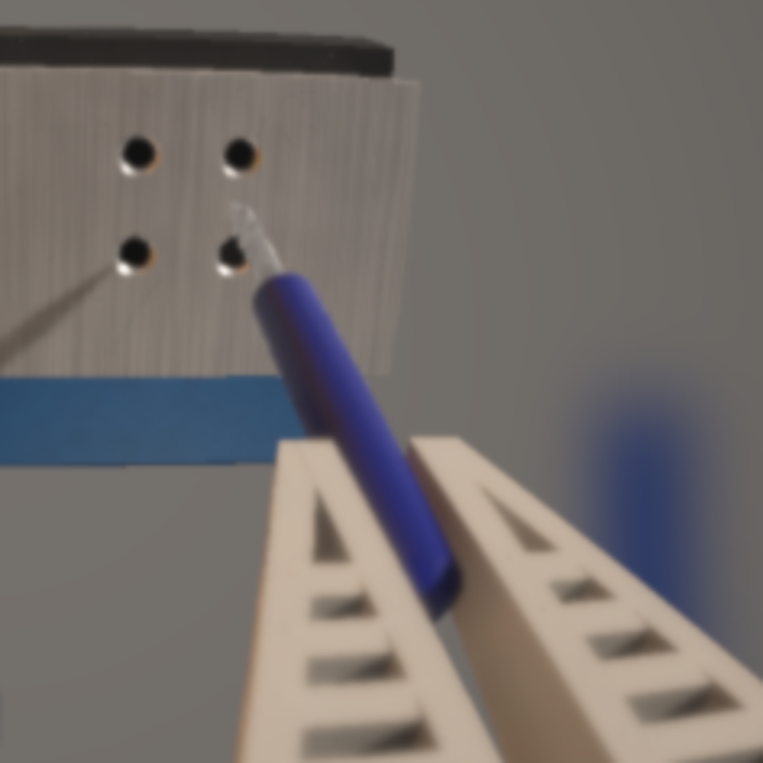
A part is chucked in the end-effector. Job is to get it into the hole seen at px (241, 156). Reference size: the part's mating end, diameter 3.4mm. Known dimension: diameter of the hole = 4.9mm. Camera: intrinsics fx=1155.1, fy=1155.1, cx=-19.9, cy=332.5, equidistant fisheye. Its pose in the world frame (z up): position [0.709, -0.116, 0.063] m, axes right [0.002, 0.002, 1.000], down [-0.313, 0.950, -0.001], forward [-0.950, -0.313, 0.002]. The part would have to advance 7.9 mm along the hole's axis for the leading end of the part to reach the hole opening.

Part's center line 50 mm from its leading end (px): [329, 394]
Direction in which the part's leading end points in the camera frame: [0.00, -0.48, 0.88]
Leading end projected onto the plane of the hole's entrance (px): [221, 188]
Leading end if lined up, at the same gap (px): [254, 168]
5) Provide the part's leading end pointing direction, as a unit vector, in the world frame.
[-0.68, -0.73, 0.00]
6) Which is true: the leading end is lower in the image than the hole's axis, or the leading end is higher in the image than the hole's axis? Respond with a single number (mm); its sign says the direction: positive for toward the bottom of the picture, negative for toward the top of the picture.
4.6
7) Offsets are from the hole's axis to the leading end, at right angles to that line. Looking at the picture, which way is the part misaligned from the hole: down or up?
Down
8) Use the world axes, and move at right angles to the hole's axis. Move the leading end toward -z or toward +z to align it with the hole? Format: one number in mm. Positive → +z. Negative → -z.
2.7
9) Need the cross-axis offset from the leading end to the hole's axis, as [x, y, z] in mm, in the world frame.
[2.9, -3.6, 2.7]
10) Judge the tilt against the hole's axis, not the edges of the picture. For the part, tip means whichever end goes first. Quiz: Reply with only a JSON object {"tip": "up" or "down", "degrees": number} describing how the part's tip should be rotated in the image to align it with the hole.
{"tip": "down", "degrees": 8}
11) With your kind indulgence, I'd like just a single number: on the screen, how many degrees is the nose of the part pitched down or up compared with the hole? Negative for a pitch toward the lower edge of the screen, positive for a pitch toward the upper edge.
+8°
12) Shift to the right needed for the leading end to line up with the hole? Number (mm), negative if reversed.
2.7
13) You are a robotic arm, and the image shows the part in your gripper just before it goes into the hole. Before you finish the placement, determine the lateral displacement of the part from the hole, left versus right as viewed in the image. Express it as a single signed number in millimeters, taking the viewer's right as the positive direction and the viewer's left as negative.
-2.7 mm
